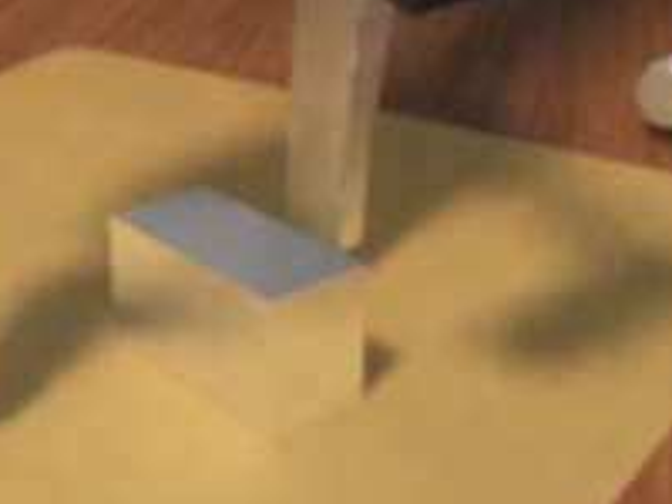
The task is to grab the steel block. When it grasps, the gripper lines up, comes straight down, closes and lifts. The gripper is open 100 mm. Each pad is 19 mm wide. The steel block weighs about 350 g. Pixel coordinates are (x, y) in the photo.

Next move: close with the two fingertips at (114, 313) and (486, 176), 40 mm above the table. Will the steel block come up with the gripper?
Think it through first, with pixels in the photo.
Way in: clear.
Between the pads: nothing. They close 8 mm short of it.
Answer: No
